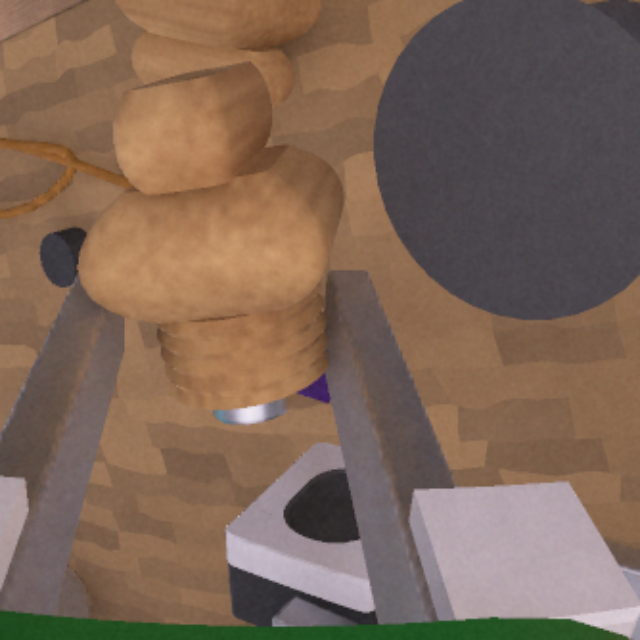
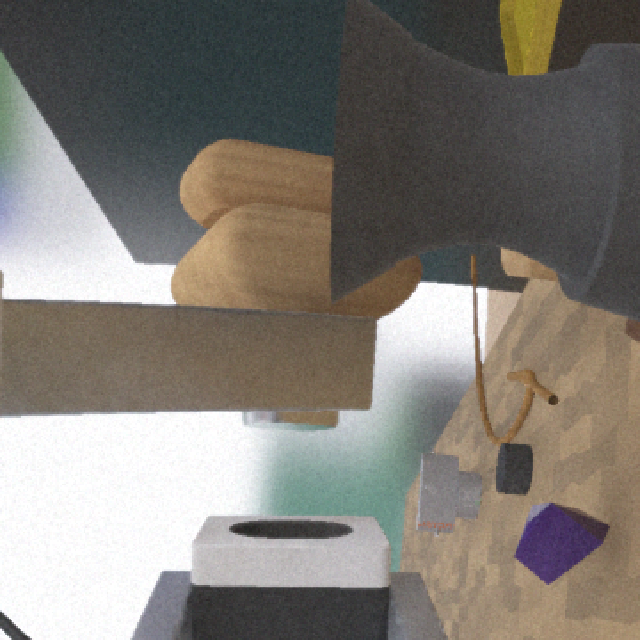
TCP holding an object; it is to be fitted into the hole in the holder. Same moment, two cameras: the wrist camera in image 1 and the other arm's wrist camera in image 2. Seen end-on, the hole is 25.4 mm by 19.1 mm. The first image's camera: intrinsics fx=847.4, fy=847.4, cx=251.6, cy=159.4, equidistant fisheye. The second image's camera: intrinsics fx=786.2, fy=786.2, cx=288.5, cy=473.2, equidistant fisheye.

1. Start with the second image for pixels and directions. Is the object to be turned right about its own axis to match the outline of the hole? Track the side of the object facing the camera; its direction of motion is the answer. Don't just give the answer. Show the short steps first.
Across its tip, its midline runs from (245, 424) to (331, 429)
Matched to the hole, that would run from (242, 426) to (336, 427)
So it's rolled about 23° right
=> No
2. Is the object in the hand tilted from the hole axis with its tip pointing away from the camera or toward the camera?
Toward
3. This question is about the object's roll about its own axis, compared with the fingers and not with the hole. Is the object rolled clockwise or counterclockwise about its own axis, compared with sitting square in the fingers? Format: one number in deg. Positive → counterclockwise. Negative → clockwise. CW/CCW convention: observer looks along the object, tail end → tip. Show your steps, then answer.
Across its tip, its midline runs from (245, 424) to (331, 429)
Square in the fingers, that would run from (249, 424) to (326, 429)
So it's rolled about 11° clockwise
=> -11
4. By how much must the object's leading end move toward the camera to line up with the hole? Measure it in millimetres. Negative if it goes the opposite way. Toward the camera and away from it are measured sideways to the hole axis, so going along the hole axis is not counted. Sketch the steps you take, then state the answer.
The second image: tip at (289, 427), hole at (291, 528)
The first image: tip at (256, 399), hole at (342, 503)
Let g be the gap along the axis, d the offset away from the second image's camera, and s the offset to the right in the second image
s ≈ -0.7 mm
In the second image it looks 24.3 mm out along the axis: 0.98 g + 0.19 d = 24.3
In the first image it looks -17.8 mm across the axis (right is positive): -0.89 d + 0.46 s = -17.8
Solving: g = 21.0 mm, d = 19.6 mm
=> 19.6
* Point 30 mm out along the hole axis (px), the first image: (342, 380)
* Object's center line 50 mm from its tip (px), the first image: (211, 166)
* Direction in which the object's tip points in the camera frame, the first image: [0.18, 0.97, 0.14]
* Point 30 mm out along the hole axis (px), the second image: (292, 390)
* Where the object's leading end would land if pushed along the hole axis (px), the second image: (288, 513)
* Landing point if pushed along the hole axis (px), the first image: (260, 480)
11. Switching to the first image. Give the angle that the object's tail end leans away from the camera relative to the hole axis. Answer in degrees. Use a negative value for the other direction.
5
